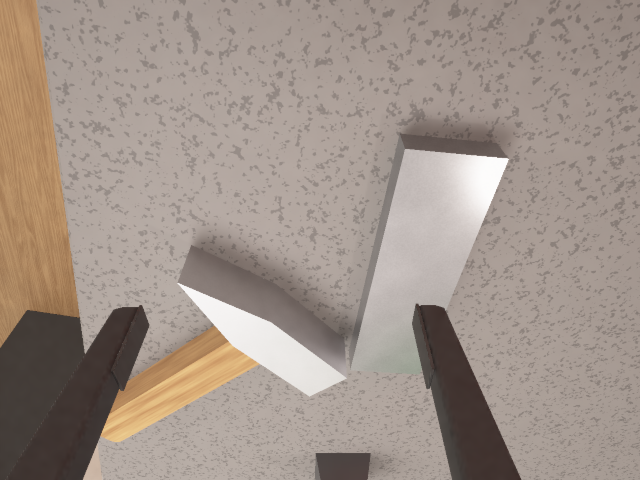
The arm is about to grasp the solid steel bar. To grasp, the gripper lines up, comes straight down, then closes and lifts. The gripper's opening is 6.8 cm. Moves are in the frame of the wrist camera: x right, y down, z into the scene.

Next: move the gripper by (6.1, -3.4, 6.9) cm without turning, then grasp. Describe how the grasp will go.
The fingers miss it, and close on air.

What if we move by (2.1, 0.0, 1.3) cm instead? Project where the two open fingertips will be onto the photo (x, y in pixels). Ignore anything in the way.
(236, 307) and (475, 306)

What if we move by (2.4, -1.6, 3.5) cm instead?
(260, 250) and (463, 249)

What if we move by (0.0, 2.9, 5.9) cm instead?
(206, 362) and (380, 361)

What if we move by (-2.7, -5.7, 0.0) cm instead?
(40, 92) and (307, 91)

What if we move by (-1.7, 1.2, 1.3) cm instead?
(105, 349) and (344, 347)

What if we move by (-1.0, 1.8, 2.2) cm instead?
(143, 362) and (365, 361)

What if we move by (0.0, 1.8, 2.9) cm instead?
(182, 354) and (394, 352)

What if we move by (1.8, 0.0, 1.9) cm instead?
(231, 304) and (460, 303)
